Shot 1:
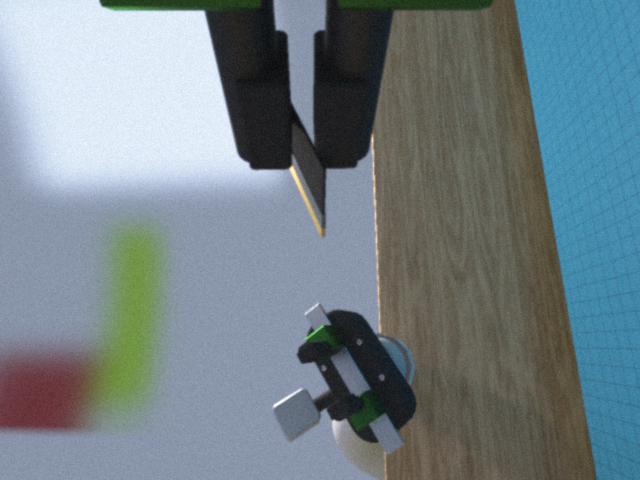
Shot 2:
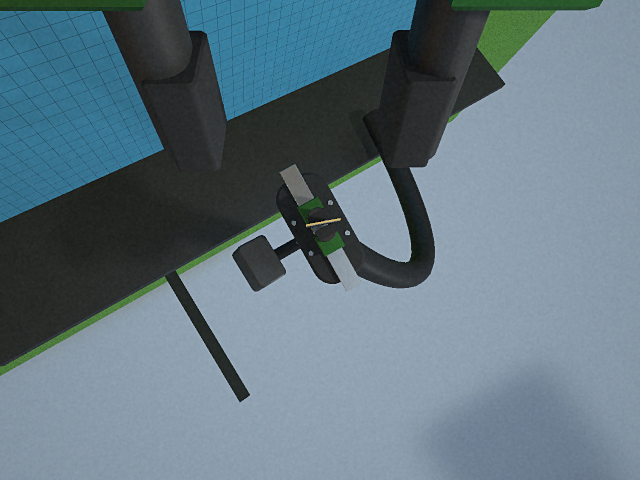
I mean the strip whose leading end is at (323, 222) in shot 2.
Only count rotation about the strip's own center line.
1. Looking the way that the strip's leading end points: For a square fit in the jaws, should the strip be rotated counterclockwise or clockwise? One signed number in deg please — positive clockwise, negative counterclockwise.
19
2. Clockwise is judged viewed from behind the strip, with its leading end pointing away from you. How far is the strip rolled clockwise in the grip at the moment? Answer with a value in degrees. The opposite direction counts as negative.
-19
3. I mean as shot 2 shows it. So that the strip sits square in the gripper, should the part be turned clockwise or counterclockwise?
counterclockwise
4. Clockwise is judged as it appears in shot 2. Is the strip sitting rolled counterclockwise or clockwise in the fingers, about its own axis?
clockwise
